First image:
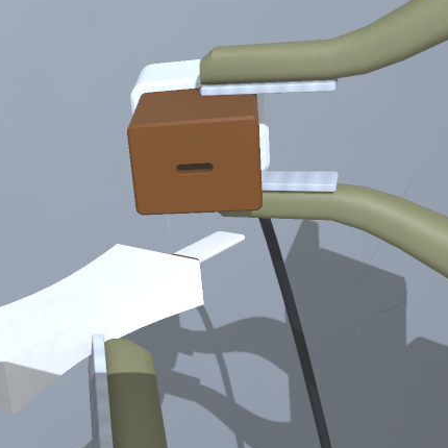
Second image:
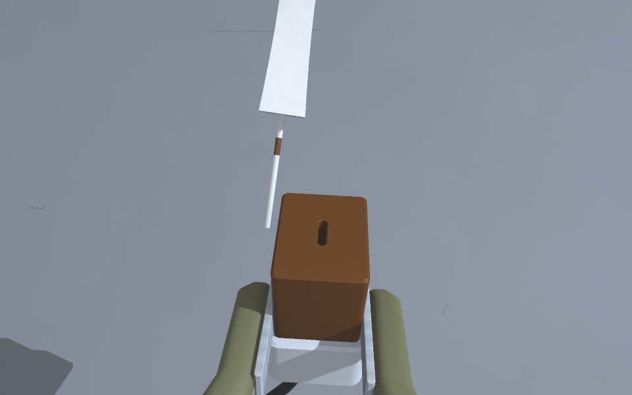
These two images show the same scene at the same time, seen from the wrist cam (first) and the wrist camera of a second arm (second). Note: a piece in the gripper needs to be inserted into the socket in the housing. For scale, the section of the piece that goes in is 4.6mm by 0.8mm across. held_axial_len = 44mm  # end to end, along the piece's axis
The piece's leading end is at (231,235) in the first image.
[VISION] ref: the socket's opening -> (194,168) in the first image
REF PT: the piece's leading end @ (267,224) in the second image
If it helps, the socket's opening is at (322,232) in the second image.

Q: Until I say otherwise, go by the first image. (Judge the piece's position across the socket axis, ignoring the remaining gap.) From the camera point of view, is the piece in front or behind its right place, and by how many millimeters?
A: Behind, 7 mm
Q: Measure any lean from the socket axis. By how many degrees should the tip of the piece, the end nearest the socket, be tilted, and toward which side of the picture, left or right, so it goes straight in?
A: 35° to the left
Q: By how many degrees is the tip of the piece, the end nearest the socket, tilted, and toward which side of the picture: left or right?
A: 35° to the right
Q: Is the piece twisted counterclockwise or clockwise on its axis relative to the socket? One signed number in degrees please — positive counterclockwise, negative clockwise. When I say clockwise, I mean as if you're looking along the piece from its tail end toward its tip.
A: 4
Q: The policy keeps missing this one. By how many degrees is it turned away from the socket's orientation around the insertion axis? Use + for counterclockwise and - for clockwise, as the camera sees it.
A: 4°
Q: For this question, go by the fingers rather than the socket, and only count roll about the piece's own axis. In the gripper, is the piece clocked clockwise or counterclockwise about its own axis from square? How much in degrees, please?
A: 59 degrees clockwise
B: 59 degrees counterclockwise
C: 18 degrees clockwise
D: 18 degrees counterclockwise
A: D
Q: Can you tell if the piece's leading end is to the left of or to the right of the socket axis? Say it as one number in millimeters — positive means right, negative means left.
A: 6
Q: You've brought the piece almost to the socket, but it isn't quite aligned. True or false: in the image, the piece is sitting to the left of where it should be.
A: False
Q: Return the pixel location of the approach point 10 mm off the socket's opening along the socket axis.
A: (190,197)
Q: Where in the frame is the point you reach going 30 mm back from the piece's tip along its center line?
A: (71,316)
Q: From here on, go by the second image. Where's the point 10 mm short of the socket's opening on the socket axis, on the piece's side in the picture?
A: (325,183)
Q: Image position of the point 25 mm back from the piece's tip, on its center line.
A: (292,38)
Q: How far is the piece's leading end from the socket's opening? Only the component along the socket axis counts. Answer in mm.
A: 6 mm
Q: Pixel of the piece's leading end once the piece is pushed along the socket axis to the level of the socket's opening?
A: (268,252)
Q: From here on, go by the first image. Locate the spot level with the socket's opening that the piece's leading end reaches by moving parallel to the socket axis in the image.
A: (231,216)
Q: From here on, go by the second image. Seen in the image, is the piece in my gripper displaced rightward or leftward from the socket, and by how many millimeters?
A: Leftward, 8 mm
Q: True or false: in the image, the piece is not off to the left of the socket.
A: False
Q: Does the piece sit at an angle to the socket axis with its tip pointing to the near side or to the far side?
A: Near side
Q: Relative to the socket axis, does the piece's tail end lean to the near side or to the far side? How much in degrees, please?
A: Far side, 34 degrees
